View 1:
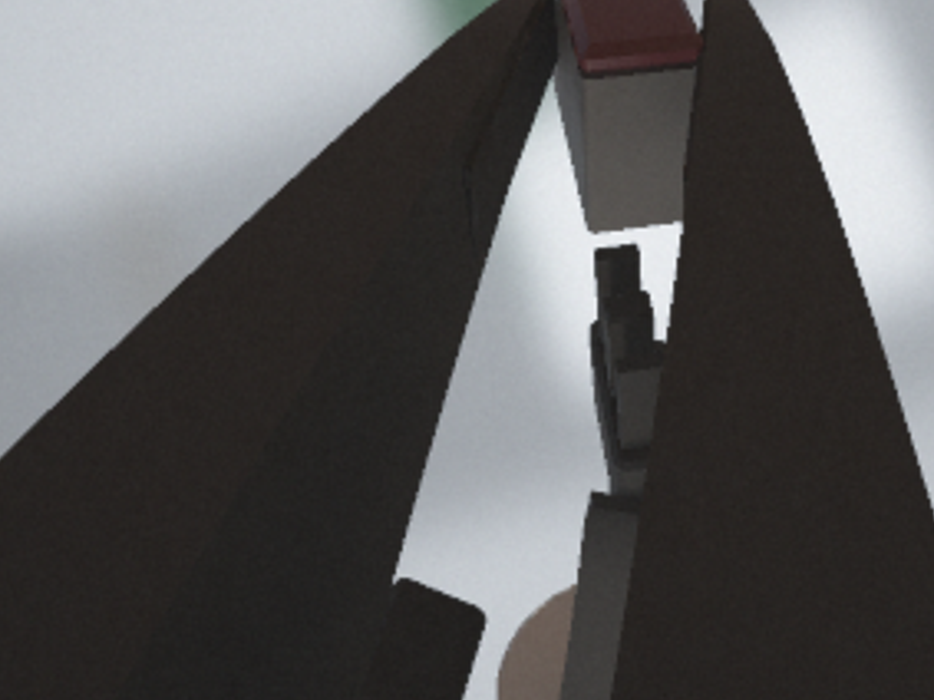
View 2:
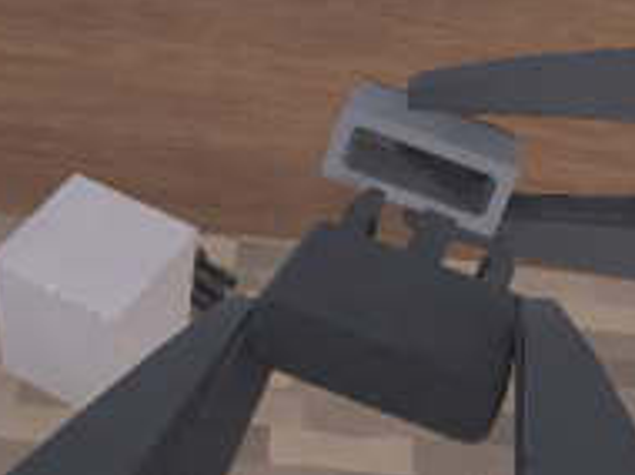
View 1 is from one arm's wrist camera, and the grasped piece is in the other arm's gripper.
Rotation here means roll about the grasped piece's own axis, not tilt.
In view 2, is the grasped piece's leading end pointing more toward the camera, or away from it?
Away

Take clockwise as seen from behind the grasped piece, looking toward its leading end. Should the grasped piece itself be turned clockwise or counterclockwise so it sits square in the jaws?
Counterclockwise
